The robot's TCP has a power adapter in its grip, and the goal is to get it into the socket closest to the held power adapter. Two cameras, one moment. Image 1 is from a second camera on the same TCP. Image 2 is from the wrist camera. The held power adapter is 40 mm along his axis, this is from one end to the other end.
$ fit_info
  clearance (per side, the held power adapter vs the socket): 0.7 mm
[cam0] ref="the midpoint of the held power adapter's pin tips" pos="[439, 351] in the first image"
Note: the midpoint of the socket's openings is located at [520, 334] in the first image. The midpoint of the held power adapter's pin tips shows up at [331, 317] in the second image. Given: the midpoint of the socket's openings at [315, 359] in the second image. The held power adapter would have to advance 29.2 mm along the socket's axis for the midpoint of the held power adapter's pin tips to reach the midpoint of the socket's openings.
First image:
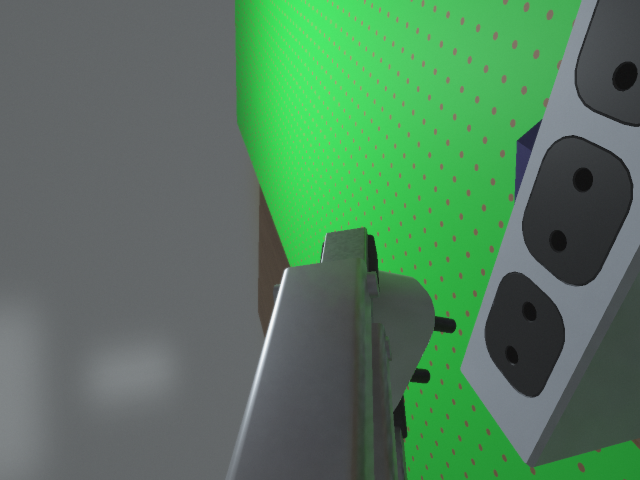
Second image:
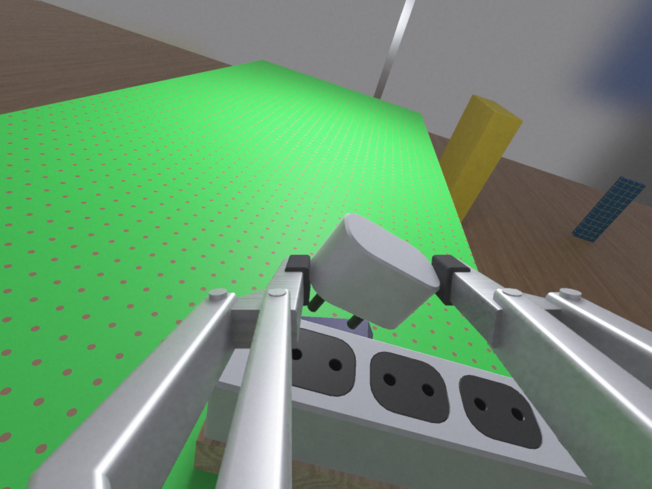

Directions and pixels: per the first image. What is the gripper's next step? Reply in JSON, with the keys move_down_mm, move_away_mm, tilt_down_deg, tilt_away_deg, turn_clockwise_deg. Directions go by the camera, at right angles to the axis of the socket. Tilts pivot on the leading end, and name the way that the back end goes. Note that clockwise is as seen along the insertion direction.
{"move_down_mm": -0.8, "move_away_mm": -0.5, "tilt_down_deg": 14, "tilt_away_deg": 11, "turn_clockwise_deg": 7}
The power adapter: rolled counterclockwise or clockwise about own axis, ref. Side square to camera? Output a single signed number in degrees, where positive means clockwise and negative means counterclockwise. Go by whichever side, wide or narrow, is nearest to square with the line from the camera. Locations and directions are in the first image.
+33
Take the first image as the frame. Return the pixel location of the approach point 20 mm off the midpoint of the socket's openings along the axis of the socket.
[465, 344]
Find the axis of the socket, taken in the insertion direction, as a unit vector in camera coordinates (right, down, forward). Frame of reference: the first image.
[0.96, -0.10, 0.28]
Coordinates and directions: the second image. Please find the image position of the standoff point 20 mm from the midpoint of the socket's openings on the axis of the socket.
[327, 331]
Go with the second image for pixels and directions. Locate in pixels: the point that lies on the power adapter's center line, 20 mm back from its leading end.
[360, 285]
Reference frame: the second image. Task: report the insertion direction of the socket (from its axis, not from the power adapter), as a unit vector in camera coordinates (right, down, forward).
[-0.27, 0.78, 0.56]
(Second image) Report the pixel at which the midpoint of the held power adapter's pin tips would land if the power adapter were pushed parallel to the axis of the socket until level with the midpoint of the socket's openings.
[313, 359]
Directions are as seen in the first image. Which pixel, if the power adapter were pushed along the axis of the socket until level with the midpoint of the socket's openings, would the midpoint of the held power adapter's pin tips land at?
[519, 337]
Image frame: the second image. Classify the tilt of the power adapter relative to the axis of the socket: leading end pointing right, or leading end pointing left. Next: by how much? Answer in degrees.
16° left
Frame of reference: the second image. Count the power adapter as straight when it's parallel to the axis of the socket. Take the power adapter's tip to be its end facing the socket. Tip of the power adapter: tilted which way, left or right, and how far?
16° to the left
